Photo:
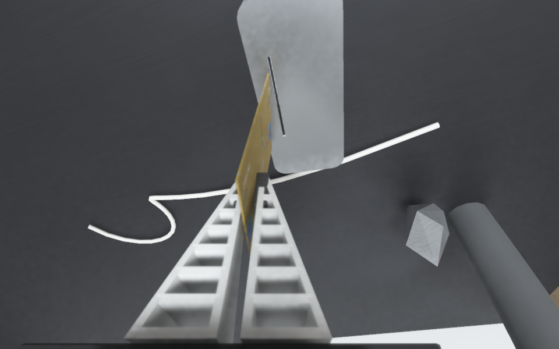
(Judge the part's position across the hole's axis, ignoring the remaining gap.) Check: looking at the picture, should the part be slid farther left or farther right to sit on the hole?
Farther right

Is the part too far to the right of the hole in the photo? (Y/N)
N

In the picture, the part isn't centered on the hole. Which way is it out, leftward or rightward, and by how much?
Leftward, 4.2 mm

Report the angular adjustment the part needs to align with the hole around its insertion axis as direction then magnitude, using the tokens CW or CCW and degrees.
CCW 10

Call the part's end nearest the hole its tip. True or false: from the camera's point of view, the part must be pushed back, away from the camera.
False

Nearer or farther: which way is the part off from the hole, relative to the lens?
Farther

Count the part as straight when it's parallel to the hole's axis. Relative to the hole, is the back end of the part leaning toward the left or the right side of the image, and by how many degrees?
Toward the left side, 5 degrees

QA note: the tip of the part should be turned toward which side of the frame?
Left
